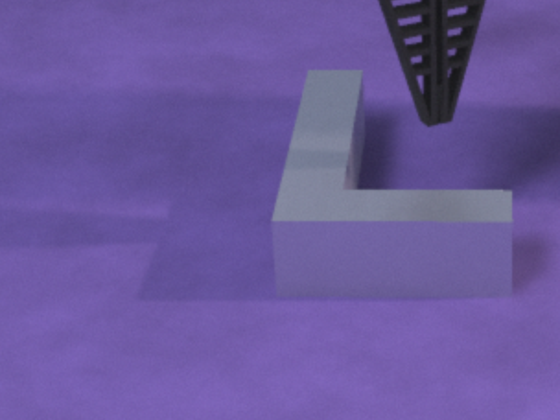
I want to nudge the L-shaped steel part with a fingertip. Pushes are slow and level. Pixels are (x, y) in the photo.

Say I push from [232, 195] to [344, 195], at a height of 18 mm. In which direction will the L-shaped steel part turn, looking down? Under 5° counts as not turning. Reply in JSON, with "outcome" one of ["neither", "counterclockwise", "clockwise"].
{"outcome": "neither"}
